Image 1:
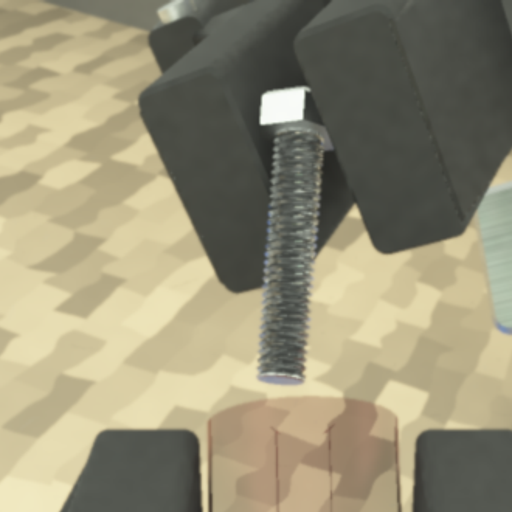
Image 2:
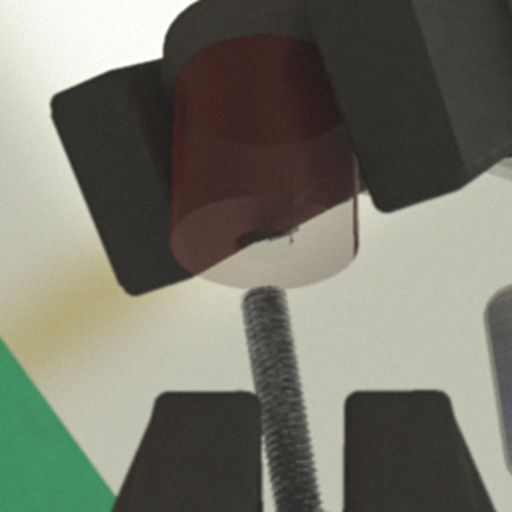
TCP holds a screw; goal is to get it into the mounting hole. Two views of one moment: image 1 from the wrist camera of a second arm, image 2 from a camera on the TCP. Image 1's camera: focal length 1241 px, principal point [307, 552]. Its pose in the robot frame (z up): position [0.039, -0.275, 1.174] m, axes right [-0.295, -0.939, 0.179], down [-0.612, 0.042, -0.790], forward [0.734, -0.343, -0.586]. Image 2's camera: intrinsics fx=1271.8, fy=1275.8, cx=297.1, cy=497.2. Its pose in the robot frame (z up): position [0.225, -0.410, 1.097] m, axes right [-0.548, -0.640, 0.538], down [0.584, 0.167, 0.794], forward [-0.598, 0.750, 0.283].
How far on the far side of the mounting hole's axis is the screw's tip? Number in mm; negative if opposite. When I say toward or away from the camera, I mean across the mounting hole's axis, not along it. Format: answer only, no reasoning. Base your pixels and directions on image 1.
-2.8
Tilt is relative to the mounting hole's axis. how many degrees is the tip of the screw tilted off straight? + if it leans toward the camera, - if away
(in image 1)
-8°
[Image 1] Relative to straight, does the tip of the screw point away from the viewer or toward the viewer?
away
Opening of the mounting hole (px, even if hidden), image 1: [302, 424]
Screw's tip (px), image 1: [280, 381]
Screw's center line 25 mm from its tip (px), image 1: [300, 128]
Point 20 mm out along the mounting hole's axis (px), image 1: [297, 234]
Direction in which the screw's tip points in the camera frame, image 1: [-0.08, 1.00, -0.04]
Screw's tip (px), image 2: [262, 295]
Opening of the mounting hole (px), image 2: [264, 246]
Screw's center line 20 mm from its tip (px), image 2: [294, 483]
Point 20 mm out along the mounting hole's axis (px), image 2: [263, 434]
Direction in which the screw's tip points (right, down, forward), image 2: [-0.16, -0.96, 0.25]
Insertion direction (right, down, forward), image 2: [0.00, -0.95, 0.31]
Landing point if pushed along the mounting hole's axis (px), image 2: [263, 263]
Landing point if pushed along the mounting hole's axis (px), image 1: [281, 417]
